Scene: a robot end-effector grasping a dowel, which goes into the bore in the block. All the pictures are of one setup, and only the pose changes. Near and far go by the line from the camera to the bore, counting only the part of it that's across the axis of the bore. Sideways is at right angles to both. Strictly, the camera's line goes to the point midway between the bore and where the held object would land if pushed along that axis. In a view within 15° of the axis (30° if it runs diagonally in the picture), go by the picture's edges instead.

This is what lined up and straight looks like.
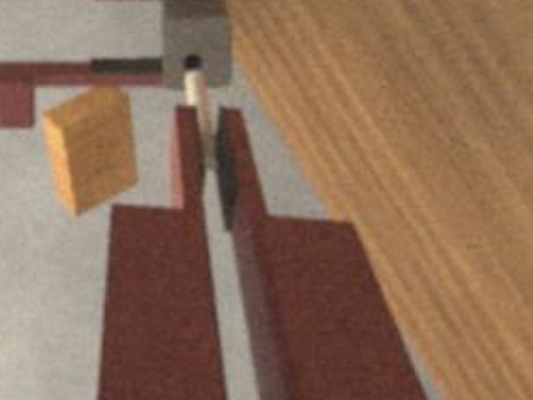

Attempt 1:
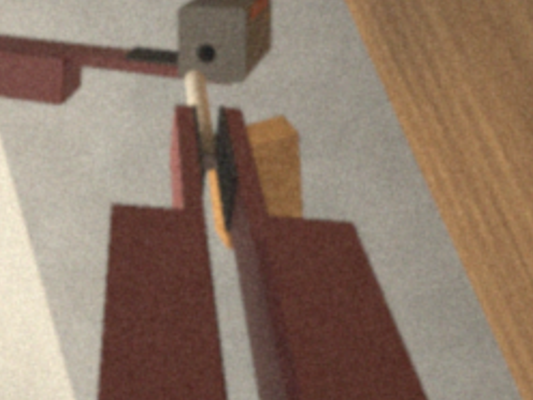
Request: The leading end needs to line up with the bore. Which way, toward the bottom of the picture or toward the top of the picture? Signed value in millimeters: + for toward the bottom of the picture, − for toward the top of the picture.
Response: -4
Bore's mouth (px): [206, 53]

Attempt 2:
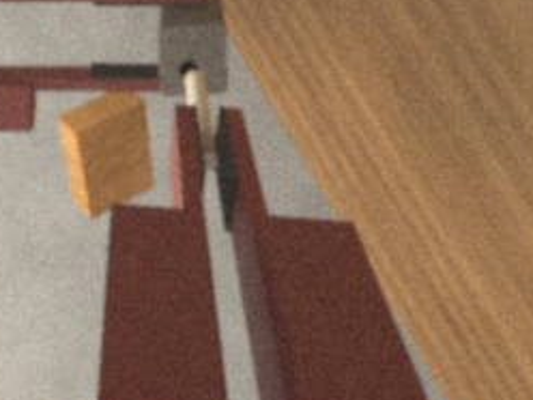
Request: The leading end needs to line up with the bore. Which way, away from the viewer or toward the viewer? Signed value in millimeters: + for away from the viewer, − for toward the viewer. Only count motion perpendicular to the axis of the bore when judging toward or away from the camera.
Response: 2
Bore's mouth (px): [188, 69]

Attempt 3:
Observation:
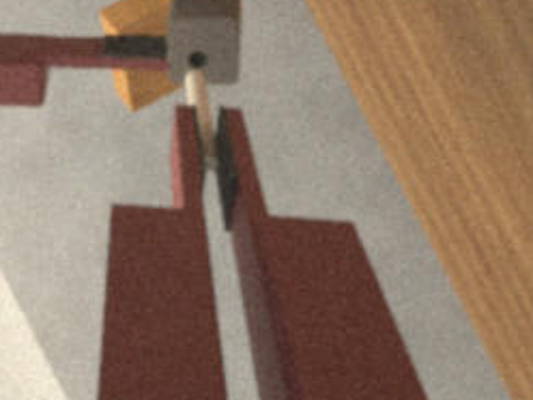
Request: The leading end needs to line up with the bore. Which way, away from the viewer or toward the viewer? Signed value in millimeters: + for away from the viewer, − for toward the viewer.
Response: -1
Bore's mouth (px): [198, 60]

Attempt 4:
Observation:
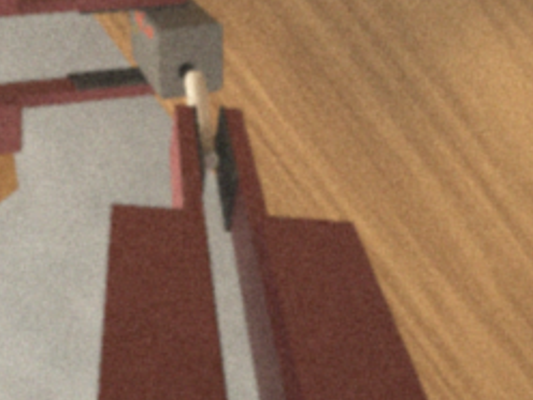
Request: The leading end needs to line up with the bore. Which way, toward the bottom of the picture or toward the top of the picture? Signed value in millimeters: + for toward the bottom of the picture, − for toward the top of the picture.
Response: 2
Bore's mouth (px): [186, 70]

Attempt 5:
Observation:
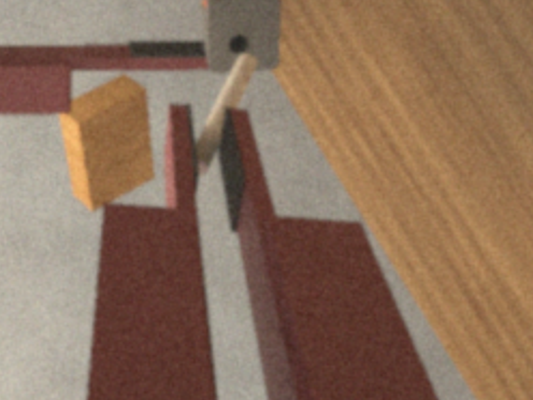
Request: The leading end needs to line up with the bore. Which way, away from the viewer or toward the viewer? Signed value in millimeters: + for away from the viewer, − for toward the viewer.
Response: -2
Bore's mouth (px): [238, 44]

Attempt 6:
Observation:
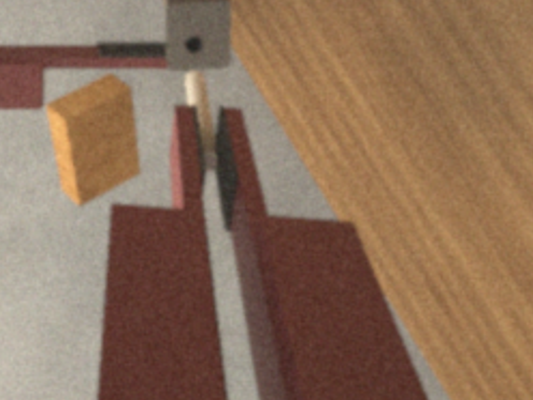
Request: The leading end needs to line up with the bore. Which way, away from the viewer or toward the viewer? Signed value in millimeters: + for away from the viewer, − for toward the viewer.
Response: 0
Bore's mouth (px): [194, 44]

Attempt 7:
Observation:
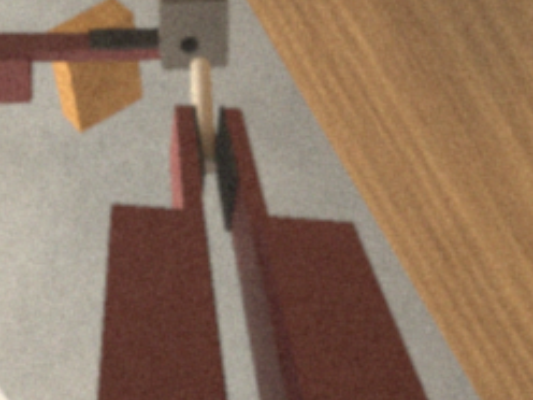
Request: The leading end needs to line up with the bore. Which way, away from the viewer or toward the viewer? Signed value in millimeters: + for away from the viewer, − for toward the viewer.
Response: 1
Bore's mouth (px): [189, 44]
